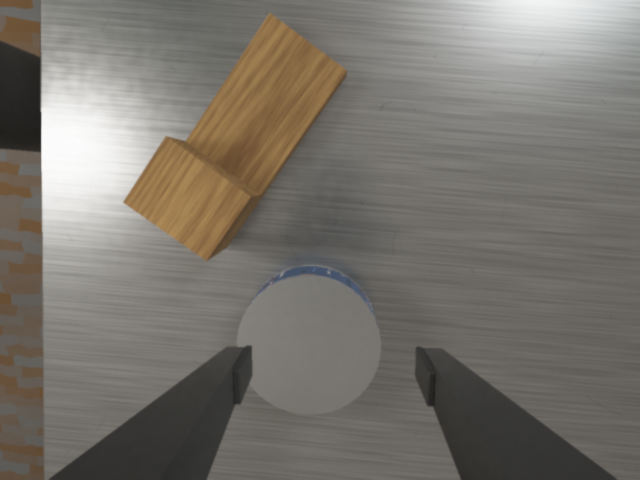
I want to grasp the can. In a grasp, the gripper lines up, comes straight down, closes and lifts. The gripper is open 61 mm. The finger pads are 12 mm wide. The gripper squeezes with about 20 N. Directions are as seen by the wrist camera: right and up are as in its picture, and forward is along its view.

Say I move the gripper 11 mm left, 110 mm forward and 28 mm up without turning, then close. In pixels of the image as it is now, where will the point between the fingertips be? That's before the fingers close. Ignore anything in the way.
(310, 268)

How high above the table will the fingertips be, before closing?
12 mm

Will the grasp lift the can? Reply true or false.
false

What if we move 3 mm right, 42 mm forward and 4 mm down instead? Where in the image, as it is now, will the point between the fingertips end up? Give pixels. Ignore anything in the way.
(337, 343)

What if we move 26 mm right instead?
(402, 360)

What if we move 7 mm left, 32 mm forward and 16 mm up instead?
(315, 305)

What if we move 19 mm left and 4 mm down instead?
(282, 371)
